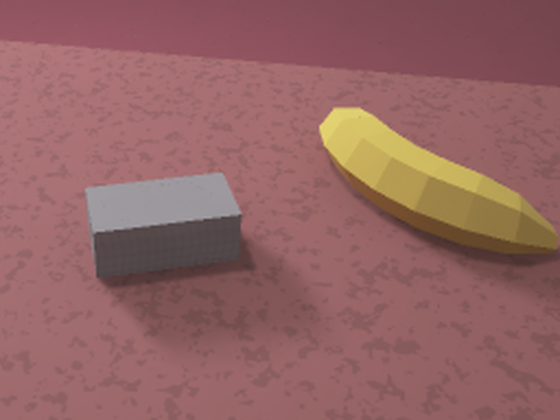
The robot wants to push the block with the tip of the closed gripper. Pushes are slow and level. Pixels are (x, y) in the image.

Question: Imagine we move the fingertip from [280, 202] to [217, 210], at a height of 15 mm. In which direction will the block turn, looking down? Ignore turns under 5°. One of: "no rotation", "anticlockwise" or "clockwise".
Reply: no rotation
